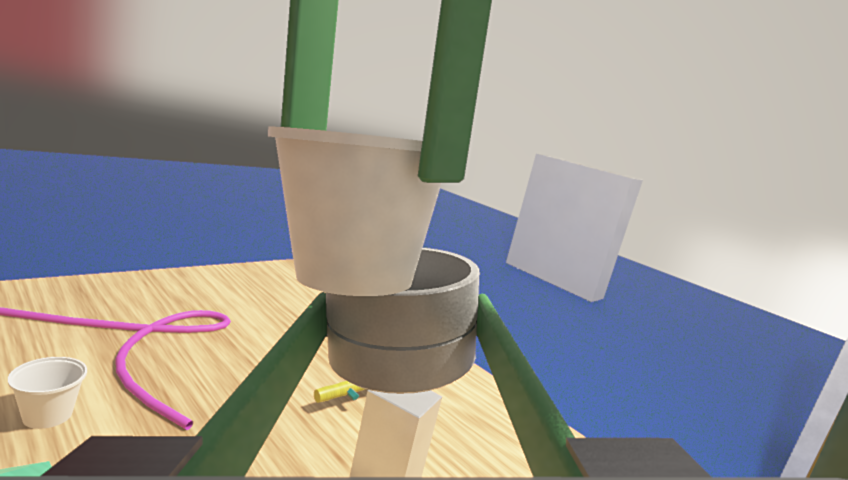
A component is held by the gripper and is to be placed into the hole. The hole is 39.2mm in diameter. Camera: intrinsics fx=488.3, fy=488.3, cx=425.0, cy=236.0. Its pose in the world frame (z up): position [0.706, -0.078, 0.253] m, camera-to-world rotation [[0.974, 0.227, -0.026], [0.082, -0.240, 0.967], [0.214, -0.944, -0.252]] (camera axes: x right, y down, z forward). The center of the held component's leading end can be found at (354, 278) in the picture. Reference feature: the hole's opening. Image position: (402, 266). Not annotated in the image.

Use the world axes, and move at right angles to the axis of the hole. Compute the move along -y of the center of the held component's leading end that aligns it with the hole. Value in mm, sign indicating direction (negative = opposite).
-26.0
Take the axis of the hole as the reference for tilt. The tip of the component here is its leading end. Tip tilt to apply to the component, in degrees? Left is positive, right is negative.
-5°
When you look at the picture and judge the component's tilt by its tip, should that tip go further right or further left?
The tip should go further right.
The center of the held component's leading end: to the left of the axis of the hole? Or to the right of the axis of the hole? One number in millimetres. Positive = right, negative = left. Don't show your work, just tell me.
-12.4
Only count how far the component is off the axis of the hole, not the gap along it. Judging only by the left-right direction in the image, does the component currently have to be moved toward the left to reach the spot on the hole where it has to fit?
No
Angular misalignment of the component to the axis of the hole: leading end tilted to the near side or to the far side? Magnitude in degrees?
near side, 4 degrees
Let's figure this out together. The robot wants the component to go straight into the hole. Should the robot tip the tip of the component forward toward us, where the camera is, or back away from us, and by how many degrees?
Back away from us, 4 degrees.
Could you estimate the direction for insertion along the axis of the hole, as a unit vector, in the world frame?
[0.20, 0.00, -0.98]
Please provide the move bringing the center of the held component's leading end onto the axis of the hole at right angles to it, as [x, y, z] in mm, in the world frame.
[7.9, 26.0, 1.6]
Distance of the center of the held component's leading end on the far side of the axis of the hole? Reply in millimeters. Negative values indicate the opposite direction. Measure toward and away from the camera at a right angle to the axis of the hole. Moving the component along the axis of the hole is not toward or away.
-24.2
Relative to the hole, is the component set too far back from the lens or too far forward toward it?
Too far forward toward the lens, 24.2 mm.
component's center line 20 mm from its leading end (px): (361, 193)
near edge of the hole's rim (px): (406, 290)
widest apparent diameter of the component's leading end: 115 px
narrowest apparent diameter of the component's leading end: 30 px
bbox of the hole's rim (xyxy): [333, 248, 471, 290]
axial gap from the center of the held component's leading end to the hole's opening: 4.9 mm
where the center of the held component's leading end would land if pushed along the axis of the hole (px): (355, 298)
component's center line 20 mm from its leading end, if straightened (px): (353, 194)
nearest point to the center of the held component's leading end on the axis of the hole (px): (402, 250)
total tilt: 6 degrees
